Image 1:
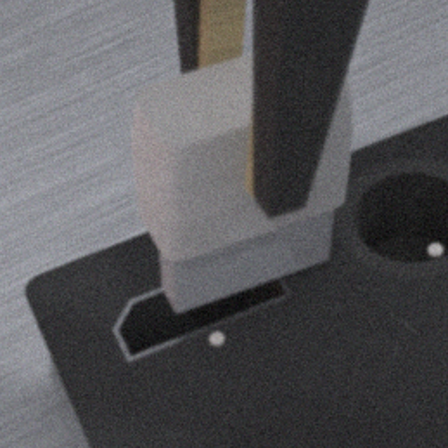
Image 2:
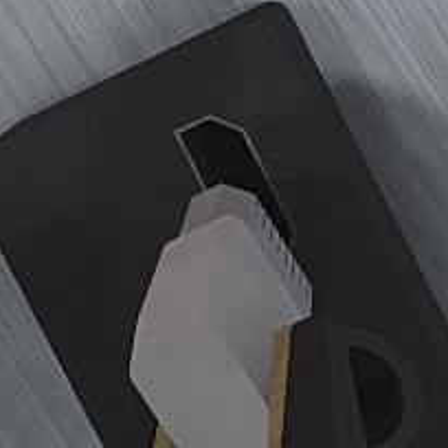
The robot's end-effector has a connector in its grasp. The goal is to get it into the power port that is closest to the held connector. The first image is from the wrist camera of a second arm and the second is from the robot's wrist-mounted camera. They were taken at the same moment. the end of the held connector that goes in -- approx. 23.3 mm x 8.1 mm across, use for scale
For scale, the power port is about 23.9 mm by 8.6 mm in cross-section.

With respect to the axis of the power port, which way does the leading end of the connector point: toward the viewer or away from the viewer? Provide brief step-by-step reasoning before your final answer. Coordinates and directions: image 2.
Leading end at (258, 251)
30 mm back along its center line: (229, 437)
If it were straight, that would be at (213, 409)
The difference has a component of 22.3 px away from the viewer
At about 8.98 px/mm, that's 22.3 / 8.98 = 2.5 mm
Its tail end leans asin(2.5 / 30) = 5° that way, so its leading end points toward the viewer
Final answer: Toward
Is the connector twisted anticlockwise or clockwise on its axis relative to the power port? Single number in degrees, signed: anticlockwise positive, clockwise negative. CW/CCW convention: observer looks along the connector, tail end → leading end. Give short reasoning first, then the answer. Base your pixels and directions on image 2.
Across its leading end, its midline runs from (234, 263) to (283, 240)
Matched to the power port, that would run from (233, 262) to (284, 241)
So it's rolled about 2° anticlockwise
Final answer: 2
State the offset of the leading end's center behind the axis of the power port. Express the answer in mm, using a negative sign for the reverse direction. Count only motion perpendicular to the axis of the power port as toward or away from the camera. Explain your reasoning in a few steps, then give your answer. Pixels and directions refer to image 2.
Image 2: leading end at (258, 251), power port at (241, 193)
Image 1: leading end at (241, 266), power port at (197, 303)
Let g be the gap along the axis, d the offset away from image 2's camera, and s the offset to the right in image 2
s ≈ 5.0 mm
In image 2 it looks 6.2 mm out along the axis: 0.46 g + 0.89 d - 0.04 s = 6.2
In image 1 it looks 3.7 mm out along the axis: 0.62 g - 0.41 d + 0.67 s = 3.7
Solving: g = 4.0 mm, d = 5.1 mm
Final answer: 5.1
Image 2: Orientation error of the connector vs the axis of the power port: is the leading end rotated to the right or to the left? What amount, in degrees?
5° left
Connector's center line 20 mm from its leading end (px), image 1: (243, 156)
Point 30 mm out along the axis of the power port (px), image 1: (165, 146)
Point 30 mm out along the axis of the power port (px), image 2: (192, 321)
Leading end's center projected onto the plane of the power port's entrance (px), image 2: (262, 237)
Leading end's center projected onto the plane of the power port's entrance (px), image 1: (244, 285)
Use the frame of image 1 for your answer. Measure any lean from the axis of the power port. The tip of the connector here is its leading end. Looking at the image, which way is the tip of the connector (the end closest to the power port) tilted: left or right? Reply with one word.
left
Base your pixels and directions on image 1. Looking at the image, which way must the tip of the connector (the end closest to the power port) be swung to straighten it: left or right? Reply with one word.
right
